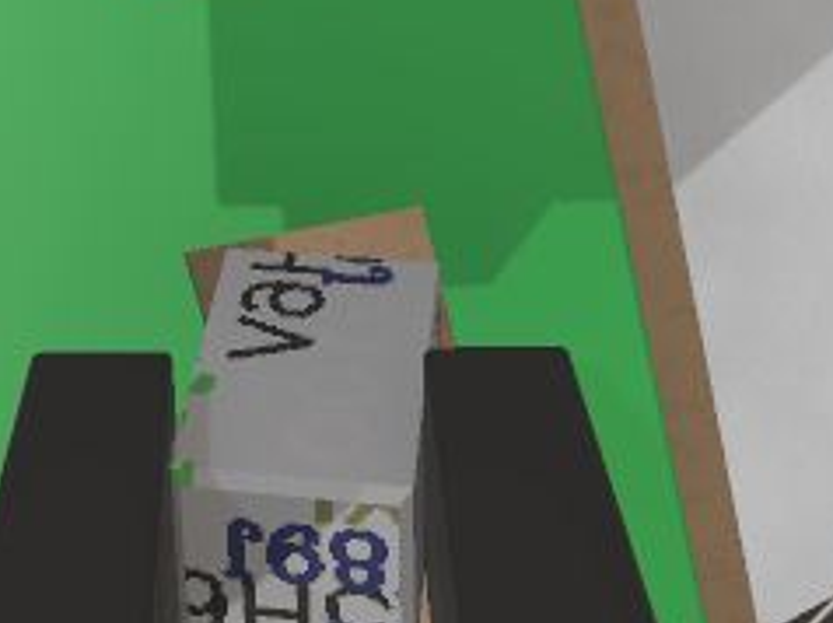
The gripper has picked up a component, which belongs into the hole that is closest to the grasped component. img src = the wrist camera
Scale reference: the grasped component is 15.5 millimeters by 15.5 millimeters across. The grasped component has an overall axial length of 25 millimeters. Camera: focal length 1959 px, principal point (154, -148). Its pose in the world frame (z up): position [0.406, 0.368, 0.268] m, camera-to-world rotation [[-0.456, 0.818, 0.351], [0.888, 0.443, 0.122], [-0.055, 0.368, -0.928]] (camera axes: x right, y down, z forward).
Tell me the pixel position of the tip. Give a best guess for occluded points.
(335, 334)

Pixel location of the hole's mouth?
(328, 330)

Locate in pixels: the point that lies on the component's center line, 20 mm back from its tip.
(301, 524)

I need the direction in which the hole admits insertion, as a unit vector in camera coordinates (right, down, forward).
[0.06, -0.37, 0.93]

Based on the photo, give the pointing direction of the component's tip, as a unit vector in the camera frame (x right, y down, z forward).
[0.20, -0.41, 0.89]

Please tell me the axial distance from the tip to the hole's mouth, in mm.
9.1 mm

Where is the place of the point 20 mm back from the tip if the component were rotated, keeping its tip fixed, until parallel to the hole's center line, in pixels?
(344, 515)

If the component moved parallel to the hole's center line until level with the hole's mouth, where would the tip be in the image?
(331, 265)

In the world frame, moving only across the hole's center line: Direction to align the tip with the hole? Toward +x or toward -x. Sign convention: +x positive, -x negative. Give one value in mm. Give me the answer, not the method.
5.4

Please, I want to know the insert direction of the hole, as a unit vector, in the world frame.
[0.00, 0.00, -1.00]

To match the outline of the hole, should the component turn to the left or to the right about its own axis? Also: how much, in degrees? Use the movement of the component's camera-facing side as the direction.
Left, 12 degrees

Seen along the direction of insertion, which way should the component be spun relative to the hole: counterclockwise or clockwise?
It should be spun counterclockwise.

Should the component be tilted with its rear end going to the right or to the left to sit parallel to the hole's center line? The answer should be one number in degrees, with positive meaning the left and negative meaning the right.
-8

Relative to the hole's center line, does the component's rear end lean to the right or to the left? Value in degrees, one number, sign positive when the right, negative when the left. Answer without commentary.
-8

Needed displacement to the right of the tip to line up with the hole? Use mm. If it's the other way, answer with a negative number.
-0.5

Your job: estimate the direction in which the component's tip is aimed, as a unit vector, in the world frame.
[-0.11, 0.10, -0.99]

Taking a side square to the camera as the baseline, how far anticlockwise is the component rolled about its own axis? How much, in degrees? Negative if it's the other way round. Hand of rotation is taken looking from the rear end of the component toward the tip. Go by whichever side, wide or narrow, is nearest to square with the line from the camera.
9

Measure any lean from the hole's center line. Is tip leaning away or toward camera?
toward

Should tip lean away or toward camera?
away

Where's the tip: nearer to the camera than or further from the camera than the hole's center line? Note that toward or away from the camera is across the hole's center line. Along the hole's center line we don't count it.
Nearer

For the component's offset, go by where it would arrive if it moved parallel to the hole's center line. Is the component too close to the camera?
Yes.

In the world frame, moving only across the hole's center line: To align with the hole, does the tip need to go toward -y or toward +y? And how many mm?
+y, 2.7 mm

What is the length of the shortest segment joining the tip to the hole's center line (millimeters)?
6.1 mm
